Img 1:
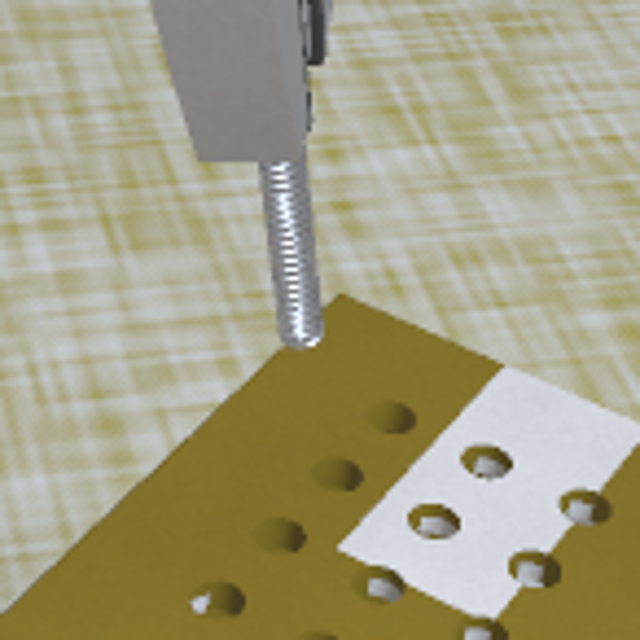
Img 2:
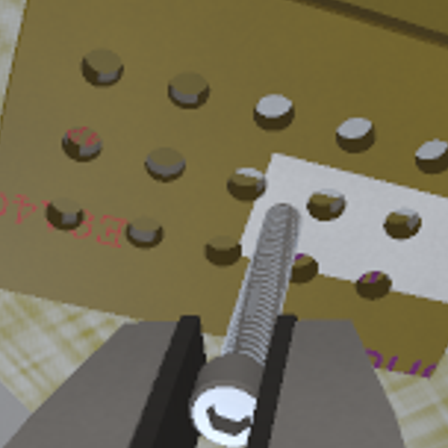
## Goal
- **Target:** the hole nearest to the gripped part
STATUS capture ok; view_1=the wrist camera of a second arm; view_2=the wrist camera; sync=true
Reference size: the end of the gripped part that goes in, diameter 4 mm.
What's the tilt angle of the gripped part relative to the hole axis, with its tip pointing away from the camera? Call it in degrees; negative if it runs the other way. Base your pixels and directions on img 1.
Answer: 9
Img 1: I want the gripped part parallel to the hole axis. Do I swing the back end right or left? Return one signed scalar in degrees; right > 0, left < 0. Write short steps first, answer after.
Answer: Tip at (301, 333)
10 mm back along its center line: (292, 248)
If it were straight, that would be at (315, 237)
The difference has a component of 21.6 px left
At about 12.15 px/mm, that's 21.6 / 12.15 = 1.8 mm
Its back end leans asin(1.8 / 10) = 10° that way, so its tip points right
So: 10
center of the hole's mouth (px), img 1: (279, 535)
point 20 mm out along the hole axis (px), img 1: (304, 370)
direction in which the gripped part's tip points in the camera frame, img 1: [0.17, 0.55, 0.81]
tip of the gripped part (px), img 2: (283, 220)
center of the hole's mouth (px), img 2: (273, 113)
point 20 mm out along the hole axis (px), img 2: (281, 204)
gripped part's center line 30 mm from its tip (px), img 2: (236, 390)
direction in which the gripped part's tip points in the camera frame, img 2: [-0.02, -0.46, 0.89]
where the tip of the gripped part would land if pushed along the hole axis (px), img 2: (274, 108)
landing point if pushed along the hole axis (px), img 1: (272, 534)
